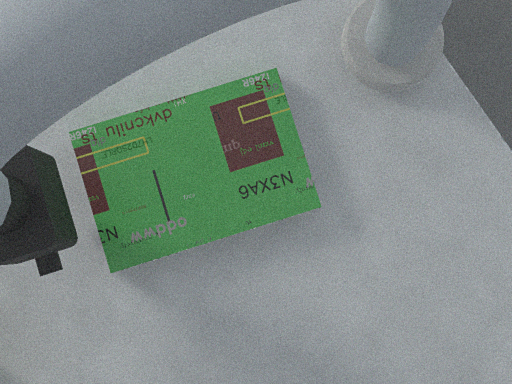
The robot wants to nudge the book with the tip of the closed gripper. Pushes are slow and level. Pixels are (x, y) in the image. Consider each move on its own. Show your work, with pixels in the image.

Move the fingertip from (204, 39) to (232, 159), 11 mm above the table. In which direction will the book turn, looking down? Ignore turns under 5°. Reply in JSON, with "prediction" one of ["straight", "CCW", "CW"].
Center of mass: (195, 170)
Looking along the push, its line passes 34 mm left of the center of mass.
Pushing on the left turns it clockwise.
Answer: {"prediction": "CW"}

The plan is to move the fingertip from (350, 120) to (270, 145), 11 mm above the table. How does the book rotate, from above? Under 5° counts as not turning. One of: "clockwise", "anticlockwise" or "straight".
Center of mass: (195, 170)
Looking along the push, its line passes 1 mm right of the center of mass.
That leaves almost no lever to turn it.
Answer: straight
